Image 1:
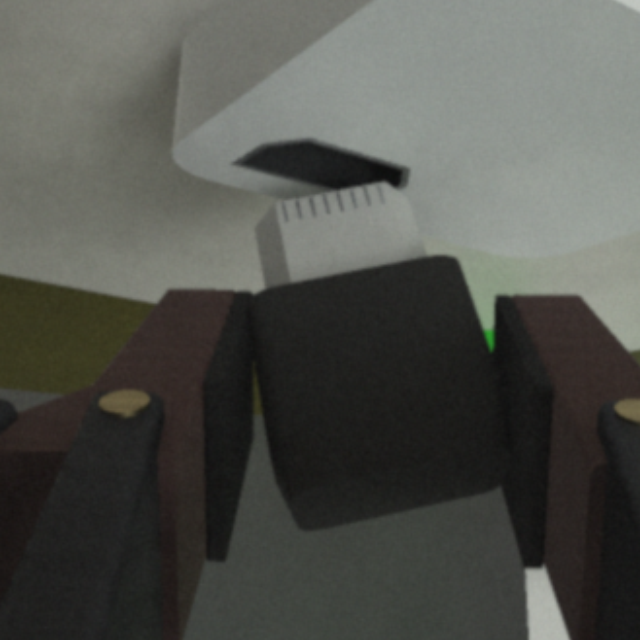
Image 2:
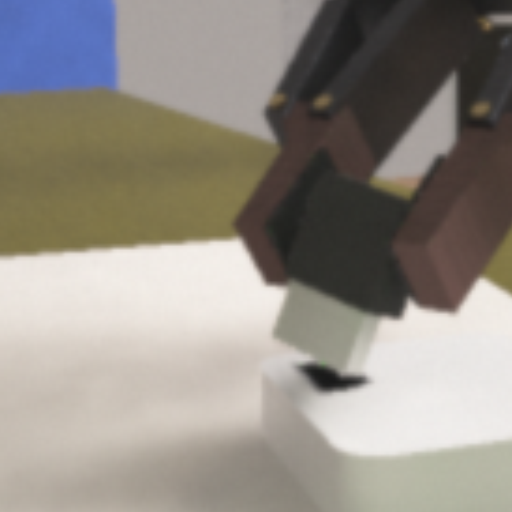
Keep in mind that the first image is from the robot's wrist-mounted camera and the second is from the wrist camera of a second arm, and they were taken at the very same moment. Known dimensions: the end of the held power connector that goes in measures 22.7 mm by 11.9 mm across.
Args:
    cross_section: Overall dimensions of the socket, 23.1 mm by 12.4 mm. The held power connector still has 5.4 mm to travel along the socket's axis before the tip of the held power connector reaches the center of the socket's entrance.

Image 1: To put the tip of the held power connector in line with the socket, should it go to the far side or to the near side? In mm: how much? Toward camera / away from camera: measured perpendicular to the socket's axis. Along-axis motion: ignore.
near side, 4.8 mm
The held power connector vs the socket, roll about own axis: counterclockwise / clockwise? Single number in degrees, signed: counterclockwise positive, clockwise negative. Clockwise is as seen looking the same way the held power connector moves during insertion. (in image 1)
+35.8
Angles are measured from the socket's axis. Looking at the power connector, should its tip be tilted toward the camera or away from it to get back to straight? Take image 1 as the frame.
toward
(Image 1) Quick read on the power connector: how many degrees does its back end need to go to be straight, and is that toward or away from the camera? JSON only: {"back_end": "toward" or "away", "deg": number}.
{"back_end": "away", "deg": 18.3}
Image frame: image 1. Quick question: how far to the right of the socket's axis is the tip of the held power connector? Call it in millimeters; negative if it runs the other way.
+0.2
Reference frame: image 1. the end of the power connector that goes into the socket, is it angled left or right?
left
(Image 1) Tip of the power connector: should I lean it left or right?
Right.
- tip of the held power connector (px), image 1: [331, 216]
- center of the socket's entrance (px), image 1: [331, 169]
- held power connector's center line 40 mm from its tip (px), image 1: [399, 478]
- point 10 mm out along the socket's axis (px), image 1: [330, 235]
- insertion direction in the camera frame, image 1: [0.02, -0.92, 0.39]
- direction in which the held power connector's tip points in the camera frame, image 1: [-0.20, -0.74, 0.65]
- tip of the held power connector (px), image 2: [320, 357]
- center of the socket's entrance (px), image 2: [333, 375]
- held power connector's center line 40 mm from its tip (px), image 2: [377, 194]
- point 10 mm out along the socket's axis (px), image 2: [332, 333]
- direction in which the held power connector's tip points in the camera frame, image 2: [-0.34, 0.94, -0.06]
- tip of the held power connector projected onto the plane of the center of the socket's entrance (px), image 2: [321, 380]
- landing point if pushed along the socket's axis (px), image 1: [332, 181]
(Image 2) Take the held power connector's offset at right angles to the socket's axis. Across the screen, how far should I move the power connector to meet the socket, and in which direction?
2.9 mm to the right
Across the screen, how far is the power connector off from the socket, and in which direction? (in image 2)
2.9 mm to the left
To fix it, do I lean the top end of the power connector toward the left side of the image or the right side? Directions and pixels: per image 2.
Left side
